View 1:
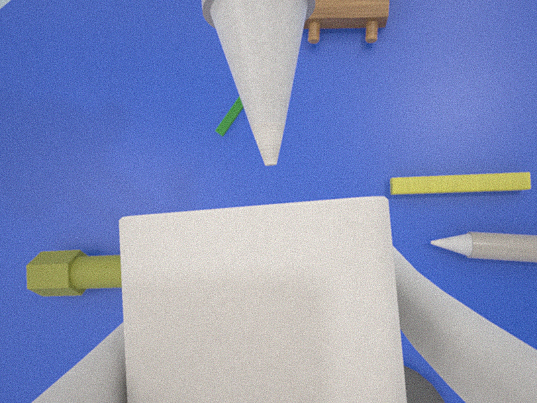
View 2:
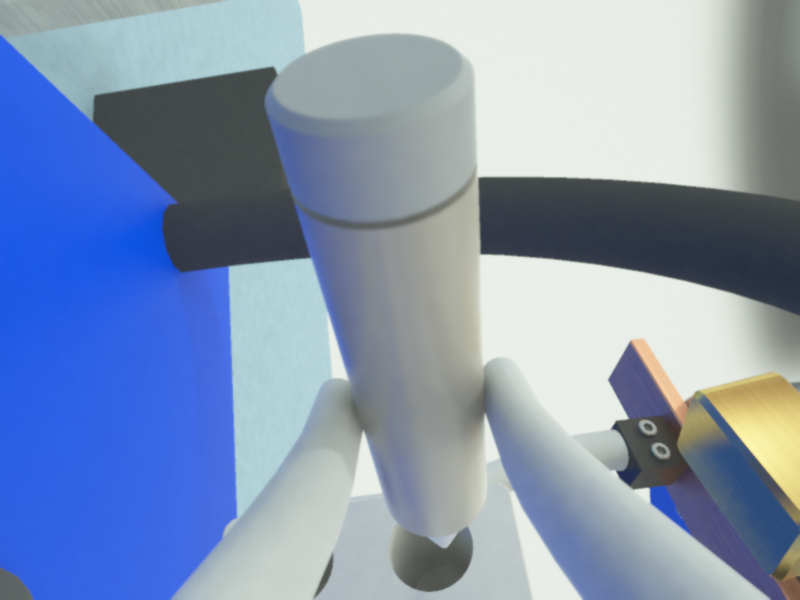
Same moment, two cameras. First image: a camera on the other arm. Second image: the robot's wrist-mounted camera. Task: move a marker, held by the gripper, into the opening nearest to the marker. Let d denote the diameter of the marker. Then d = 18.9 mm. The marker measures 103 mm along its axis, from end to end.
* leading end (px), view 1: (270, 164)
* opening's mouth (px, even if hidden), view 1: (293, 209)
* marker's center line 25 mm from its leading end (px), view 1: (259, 16)
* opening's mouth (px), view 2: (430, 546)
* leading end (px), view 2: (444, 543)
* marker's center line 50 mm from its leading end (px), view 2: (422, 410)
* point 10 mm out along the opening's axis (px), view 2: (424, 527)
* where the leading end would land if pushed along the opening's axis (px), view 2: (447, 557)
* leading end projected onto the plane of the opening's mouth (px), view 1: (274, 210)
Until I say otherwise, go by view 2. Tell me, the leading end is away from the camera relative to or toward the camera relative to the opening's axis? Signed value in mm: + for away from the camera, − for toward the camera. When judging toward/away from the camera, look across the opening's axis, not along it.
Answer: -3.5
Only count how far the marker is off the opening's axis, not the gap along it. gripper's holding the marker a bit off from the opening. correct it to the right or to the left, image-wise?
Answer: to the left
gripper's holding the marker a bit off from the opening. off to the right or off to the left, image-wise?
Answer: to the right
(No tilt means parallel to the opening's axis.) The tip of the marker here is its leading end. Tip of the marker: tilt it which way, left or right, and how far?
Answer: 2° to the right
